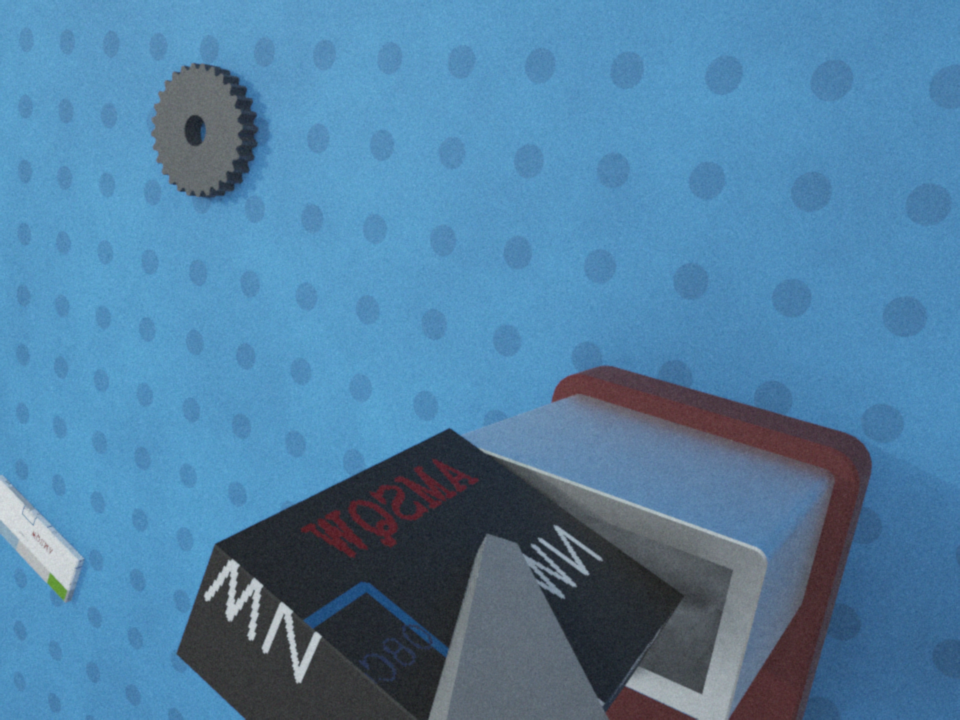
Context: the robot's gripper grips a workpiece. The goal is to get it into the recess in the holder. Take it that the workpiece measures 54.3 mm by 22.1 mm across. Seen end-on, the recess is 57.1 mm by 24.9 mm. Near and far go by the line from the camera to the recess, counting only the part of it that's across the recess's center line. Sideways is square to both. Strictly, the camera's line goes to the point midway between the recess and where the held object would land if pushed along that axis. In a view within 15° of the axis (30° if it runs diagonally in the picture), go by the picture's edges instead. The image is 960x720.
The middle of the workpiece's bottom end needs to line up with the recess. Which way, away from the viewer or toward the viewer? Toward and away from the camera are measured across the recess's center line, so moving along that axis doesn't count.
toward
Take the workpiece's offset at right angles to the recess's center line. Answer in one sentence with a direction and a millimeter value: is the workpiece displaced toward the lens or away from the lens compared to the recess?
It is displaced 2.4 mm away from the lens.
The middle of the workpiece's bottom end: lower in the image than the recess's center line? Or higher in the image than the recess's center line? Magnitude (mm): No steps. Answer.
higher, 7.6 mm
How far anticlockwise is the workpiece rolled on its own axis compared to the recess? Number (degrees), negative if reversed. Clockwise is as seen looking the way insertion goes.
-18
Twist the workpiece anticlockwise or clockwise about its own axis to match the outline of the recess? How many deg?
anticlockwise, 18°
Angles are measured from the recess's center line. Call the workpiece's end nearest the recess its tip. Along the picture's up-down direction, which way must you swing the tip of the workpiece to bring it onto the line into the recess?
Downward
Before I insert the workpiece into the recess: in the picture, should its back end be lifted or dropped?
Lifted
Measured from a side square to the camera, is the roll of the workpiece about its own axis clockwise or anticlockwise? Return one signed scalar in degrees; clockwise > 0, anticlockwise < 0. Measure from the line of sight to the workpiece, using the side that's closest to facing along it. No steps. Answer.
-18
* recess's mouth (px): [574, 574]
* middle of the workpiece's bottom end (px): [537, 550]
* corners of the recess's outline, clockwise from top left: [460, 467], [733, 569], [702, 694], [442, 578]
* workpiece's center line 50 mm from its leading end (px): [387, 676]
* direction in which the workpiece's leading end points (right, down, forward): [0.49, -0.20, 0.85]
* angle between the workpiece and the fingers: 33°
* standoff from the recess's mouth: 2.3 mm
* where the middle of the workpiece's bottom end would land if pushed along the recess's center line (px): [543, 546]
